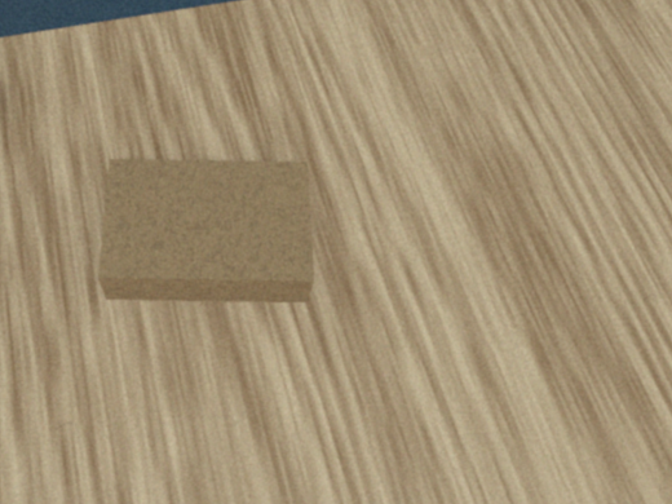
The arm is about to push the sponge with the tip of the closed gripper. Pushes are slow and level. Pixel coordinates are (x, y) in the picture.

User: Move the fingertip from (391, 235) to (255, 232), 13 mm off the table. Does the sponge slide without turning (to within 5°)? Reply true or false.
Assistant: true
